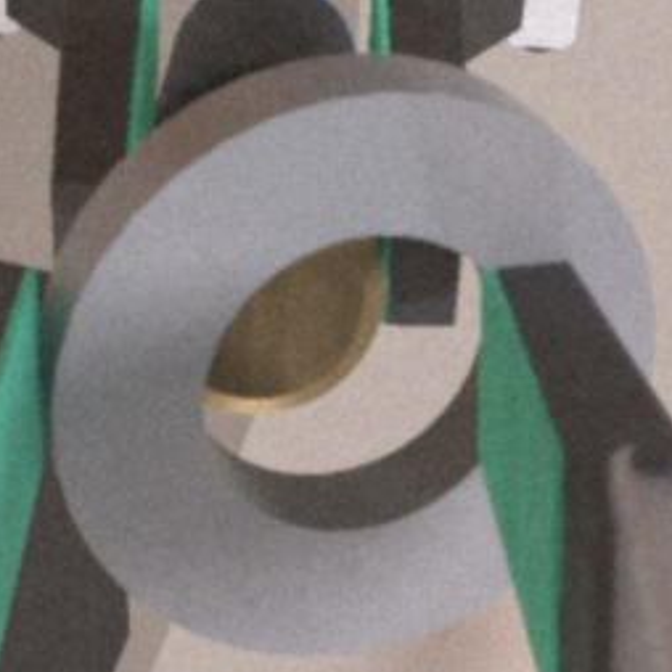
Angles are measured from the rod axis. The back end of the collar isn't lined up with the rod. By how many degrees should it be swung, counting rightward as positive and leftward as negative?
-14°
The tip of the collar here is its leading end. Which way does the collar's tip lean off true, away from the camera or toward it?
Toward
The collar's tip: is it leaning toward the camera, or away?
toward
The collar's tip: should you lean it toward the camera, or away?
away
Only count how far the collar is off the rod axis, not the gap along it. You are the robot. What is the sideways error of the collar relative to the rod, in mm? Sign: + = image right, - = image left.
+6.9 mm
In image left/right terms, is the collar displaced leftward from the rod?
No
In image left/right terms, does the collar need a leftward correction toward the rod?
Yes
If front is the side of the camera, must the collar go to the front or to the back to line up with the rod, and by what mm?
To the front, 1.4 mm.
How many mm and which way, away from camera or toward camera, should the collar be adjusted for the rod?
1.4 mm toward the camera.
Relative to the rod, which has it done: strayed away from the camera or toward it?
away
